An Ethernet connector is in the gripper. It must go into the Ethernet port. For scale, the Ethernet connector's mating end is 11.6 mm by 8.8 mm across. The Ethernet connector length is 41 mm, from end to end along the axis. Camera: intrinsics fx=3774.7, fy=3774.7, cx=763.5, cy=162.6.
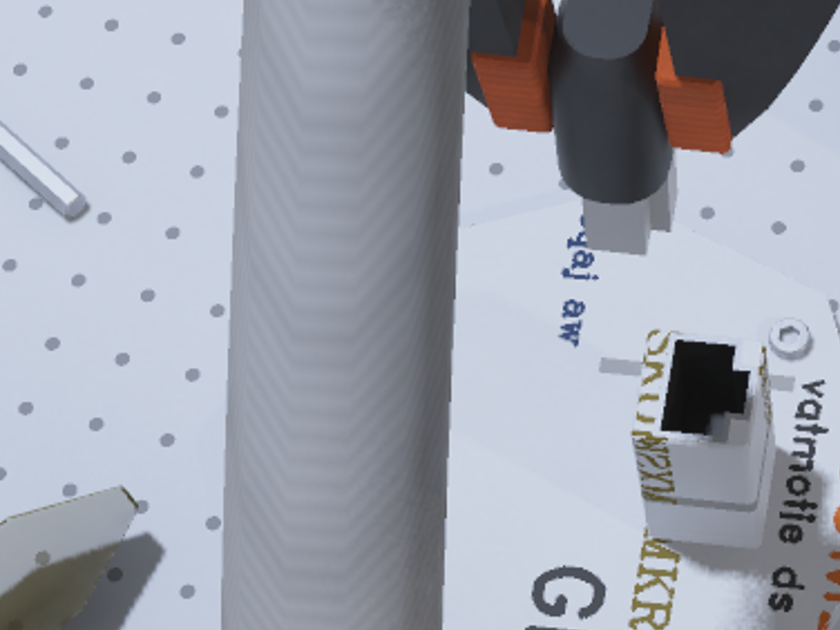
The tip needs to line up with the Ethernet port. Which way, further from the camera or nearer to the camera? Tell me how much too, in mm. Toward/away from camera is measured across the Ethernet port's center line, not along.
nearer, 1.8 mm
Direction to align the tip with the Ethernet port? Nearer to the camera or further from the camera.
nearer
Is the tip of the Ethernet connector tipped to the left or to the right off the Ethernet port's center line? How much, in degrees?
left, 2 deg
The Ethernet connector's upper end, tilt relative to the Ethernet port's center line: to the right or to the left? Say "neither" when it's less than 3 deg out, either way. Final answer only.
neither
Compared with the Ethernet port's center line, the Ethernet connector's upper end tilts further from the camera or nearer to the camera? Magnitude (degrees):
nearer, 1 deg
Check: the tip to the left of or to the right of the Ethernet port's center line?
left
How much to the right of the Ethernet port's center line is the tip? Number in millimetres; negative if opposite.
-5.3
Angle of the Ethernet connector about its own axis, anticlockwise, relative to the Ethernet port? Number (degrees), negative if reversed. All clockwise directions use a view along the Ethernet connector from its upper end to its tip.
0
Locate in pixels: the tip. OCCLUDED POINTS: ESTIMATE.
x=625, y=208
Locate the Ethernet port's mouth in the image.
x=698, y=387
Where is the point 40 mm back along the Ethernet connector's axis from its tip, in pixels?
x=608, y=12
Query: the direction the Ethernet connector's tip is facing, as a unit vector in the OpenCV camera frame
[0.01, 0.50, 0.86]
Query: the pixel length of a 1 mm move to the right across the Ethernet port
8.4
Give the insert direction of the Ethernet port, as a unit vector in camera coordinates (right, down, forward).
[0.05, 0.52, 0.85]
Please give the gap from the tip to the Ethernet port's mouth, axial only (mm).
40.7 mm
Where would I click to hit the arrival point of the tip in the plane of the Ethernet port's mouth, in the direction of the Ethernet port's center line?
x=652, y=381
